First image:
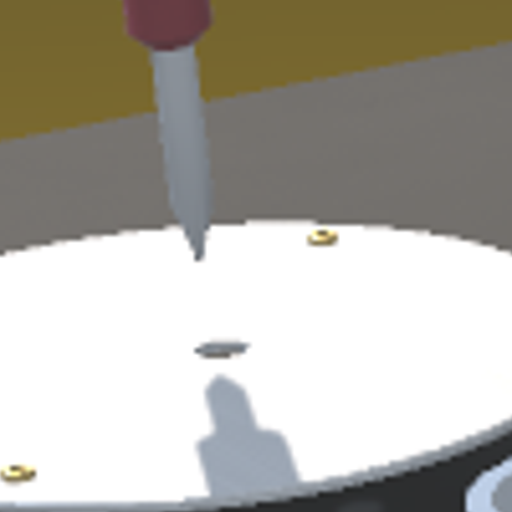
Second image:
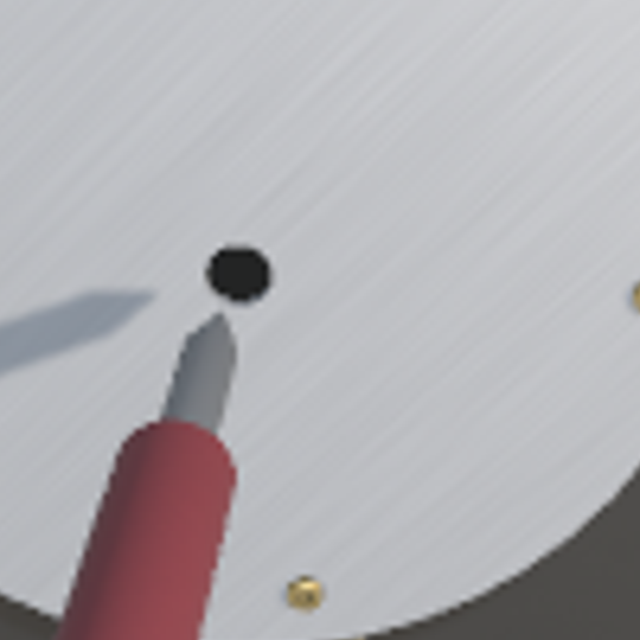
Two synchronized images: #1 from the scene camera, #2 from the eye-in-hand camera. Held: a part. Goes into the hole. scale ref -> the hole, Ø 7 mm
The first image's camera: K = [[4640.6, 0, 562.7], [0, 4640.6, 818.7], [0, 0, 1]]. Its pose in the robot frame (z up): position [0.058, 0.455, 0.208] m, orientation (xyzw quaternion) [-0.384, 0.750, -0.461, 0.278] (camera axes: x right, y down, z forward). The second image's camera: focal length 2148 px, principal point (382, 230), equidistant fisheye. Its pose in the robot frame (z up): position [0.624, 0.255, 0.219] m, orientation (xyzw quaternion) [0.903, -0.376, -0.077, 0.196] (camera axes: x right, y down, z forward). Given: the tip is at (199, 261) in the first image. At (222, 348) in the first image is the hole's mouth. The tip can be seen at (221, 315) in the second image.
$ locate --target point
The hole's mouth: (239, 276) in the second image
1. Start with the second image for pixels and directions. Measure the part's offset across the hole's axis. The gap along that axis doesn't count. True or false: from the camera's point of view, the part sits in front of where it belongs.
True
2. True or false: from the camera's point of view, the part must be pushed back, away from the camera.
True
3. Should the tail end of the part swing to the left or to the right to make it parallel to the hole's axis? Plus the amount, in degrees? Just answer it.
4° right
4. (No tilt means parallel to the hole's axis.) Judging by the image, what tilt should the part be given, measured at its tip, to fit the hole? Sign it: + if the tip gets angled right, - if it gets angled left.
-4°
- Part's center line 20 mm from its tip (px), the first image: (180, 108)
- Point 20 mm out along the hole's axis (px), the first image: (207, 194)
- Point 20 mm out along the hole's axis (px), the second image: (228, 367)
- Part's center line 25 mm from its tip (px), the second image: (184, 441)
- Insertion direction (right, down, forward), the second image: [-0.01, -0.41, 0.91]
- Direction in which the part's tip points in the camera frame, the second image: [0.06, -0.40, 0.91]
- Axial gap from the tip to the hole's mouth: 11.7 mm
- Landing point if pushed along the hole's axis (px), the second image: (227, 264)
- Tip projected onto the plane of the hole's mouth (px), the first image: (208, 351)
